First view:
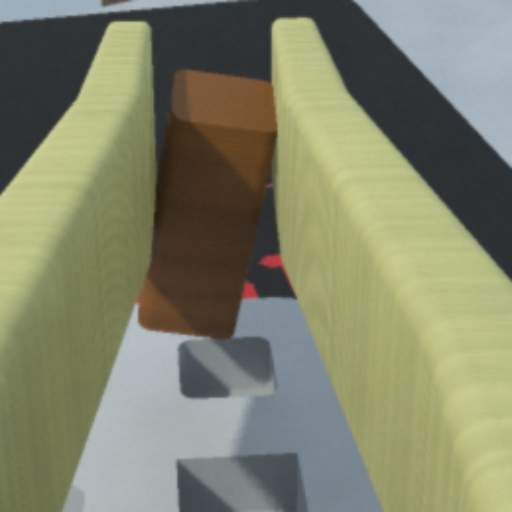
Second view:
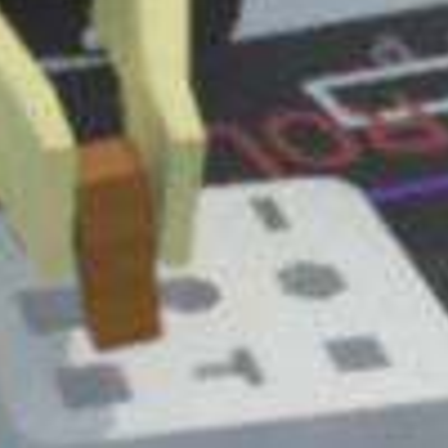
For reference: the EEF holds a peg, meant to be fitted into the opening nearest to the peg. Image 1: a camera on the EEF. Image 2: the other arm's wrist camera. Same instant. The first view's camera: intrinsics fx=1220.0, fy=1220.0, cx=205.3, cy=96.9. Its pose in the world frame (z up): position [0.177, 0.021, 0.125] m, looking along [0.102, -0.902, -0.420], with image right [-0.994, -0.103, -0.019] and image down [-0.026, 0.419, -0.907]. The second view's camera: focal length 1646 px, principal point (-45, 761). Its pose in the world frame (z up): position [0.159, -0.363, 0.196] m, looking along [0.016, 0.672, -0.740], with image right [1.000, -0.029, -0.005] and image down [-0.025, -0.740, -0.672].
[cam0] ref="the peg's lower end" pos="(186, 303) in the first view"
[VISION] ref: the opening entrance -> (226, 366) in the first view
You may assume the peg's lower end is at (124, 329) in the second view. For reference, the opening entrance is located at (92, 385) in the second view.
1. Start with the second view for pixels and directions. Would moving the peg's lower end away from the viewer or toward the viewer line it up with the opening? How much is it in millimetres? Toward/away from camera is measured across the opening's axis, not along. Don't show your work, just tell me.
1.8 mm toward
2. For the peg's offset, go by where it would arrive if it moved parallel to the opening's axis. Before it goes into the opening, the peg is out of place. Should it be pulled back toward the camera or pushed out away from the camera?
Pulled back
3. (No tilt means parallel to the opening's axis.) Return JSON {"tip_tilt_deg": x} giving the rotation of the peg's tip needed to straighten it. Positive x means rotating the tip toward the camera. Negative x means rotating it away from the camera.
{"tip_tilt_deg": -2}
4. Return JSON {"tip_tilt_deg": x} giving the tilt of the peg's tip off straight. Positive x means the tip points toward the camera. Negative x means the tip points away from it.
{"tip_tilt_deg": 2}
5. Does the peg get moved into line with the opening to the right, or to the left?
left
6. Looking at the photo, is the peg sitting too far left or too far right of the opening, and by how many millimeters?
Too far right, 4.9 mm
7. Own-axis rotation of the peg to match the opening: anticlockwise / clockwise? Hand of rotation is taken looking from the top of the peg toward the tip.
Anticlockwise
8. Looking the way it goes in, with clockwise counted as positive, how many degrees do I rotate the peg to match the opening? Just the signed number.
-3
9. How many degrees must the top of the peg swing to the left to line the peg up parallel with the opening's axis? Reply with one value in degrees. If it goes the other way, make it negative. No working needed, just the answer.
-11
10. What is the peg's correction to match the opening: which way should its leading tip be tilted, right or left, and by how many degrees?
Left, 11 degrees
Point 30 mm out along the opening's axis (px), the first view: (223, 172)
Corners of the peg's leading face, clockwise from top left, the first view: (141, 268), (233, 280), (235, 341), (136, 329)
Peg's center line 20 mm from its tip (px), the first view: (210, 177)
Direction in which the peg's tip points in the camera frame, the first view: [-0.16, 0.86, 0.48]
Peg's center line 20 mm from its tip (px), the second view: (109, 224)
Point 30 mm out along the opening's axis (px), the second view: (102, 233)
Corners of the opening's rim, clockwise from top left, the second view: (48, 368), (118, 360), (136, 402), (65, 410)
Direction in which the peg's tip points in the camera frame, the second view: [0.19, 0.69, 0.70]
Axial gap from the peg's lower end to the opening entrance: 10.8 mm
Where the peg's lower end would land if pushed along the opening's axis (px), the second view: (119, 381)
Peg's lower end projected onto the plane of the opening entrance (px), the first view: (188, 369)
